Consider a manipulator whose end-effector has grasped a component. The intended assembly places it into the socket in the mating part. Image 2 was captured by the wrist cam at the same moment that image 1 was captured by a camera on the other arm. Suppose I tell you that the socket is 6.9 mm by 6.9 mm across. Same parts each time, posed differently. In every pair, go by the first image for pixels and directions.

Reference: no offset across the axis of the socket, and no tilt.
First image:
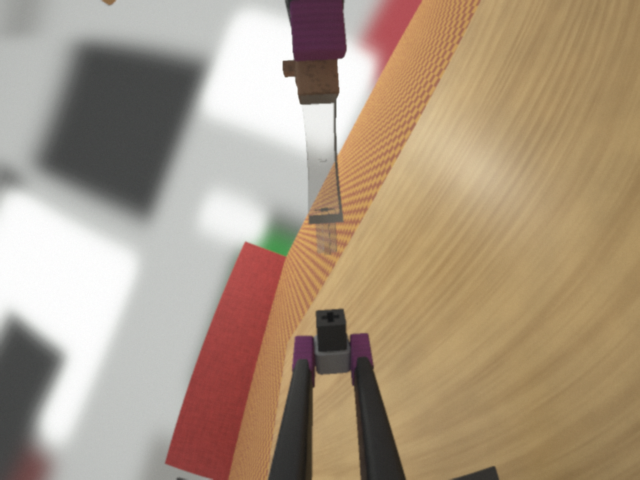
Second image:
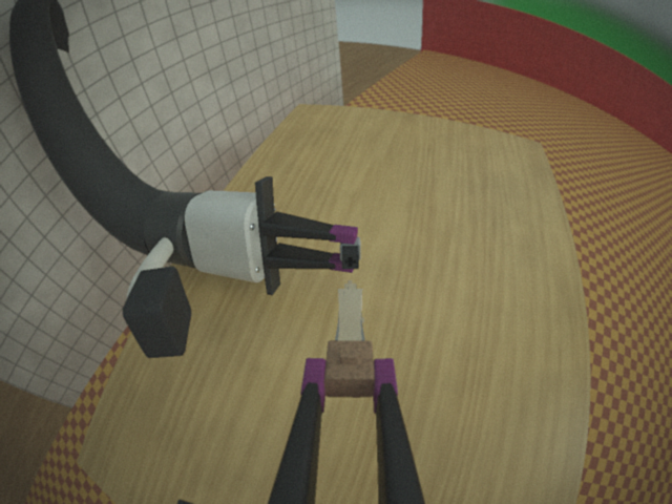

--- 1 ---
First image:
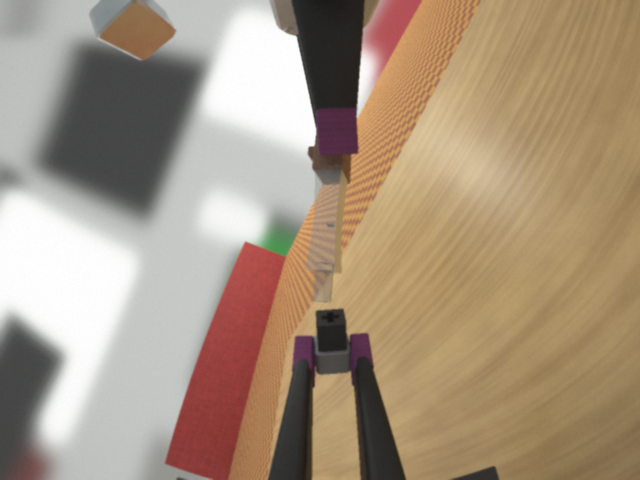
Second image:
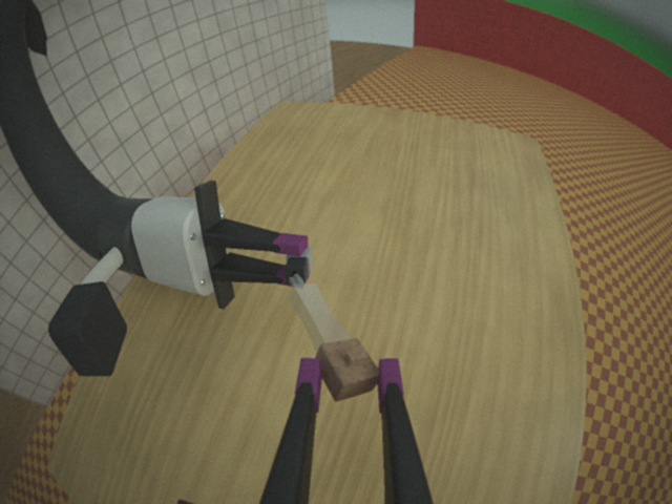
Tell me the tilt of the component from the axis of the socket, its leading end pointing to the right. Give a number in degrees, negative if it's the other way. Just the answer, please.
-8
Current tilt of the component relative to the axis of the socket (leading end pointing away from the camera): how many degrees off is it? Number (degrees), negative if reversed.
-29
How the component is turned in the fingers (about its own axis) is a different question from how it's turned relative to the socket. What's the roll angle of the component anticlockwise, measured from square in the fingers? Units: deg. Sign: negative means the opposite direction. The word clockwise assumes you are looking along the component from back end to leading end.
-21
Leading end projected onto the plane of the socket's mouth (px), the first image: (322, 315)

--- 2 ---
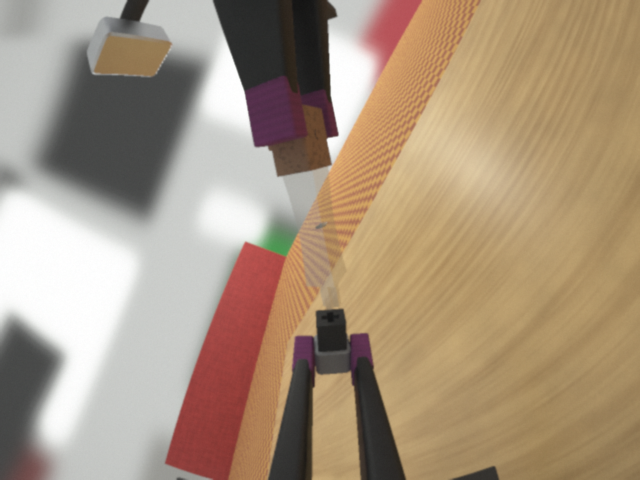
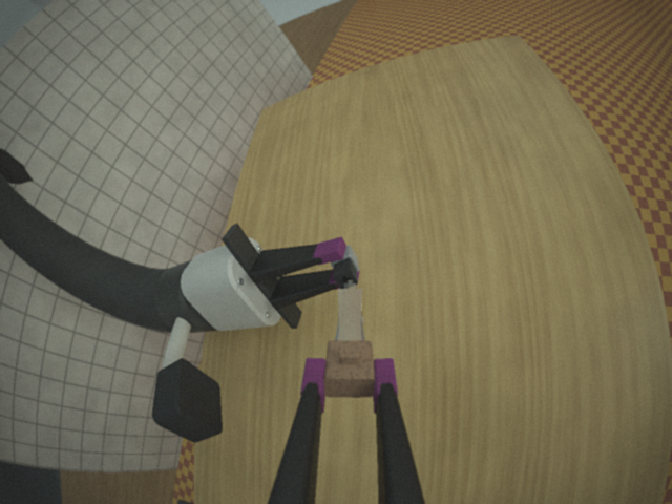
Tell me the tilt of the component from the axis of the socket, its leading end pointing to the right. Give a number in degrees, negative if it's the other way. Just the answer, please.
7
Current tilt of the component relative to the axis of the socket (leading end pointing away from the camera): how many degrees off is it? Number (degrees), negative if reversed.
0
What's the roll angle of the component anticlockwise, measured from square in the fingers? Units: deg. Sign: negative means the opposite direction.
0
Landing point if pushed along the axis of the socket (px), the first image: (332, 313)
